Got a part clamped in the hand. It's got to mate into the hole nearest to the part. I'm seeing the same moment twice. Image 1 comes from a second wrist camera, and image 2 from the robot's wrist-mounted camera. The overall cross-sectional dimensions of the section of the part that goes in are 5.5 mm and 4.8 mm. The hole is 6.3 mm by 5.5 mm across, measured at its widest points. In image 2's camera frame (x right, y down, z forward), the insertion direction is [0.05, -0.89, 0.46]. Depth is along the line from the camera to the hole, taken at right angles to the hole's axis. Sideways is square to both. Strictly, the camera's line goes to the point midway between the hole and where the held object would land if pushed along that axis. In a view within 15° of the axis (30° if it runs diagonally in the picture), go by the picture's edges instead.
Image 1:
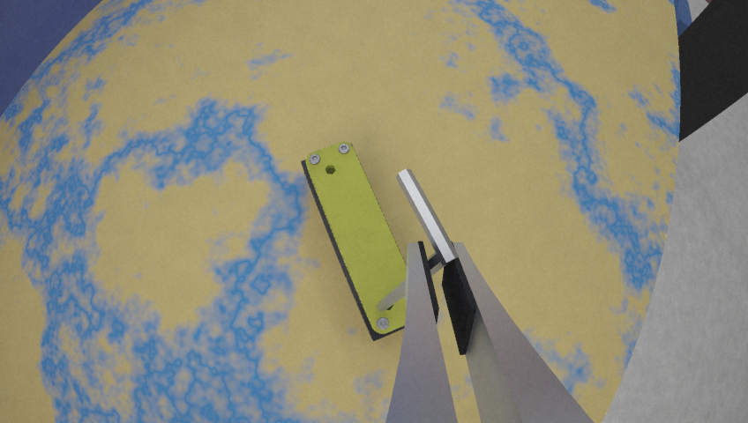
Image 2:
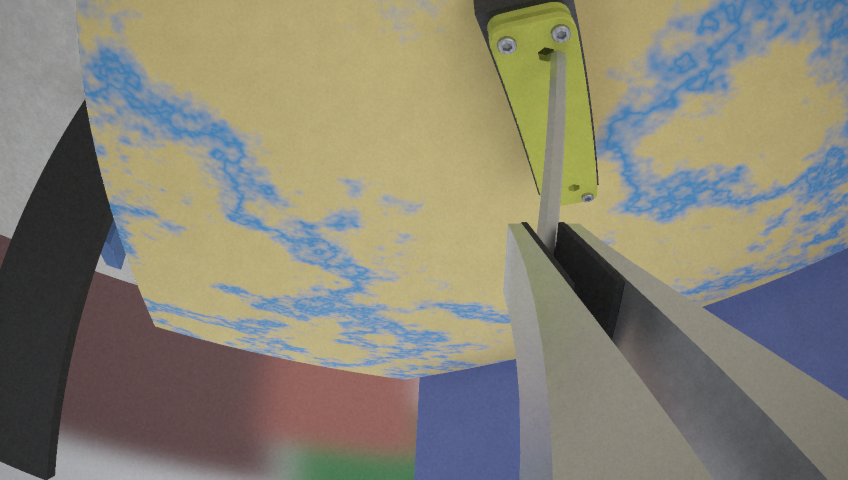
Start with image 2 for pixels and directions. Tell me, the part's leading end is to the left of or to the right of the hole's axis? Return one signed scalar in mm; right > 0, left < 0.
3.8
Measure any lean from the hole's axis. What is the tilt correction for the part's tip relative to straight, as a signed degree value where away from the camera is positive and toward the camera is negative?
+4°
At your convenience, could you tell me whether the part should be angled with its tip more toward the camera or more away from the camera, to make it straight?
Away
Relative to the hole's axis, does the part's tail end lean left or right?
Left
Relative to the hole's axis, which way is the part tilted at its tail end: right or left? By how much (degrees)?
12° left
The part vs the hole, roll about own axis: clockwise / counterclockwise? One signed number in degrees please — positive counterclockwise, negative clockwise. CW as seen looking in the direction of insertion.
1
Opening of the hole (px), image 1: (387, 304)
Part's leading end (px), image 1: (380, 306)
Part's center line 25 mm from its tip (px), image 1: (394, 296)
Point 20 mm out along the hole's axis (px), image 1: (391, 302)
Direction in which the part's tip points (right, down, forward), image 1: [-0.22, 0.44, 0.87]
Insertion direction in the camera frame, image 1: [-0.06, 0.30, 0.95]
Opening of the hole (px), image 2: (546, 54)
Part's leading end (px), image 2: (558, 55)
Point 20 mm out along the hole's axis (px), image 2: (557, 94)
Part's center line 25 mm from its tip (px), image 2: (556, 113)
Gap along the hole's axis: 1.4 mm
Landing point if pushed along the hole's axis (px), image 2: (558, 53)
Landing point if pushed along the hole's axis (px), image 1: (380, 307)
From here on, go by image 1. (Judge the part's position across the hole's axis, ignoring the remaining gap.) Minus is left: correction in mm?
3.6 mm
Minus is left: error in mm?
-3.6 mm
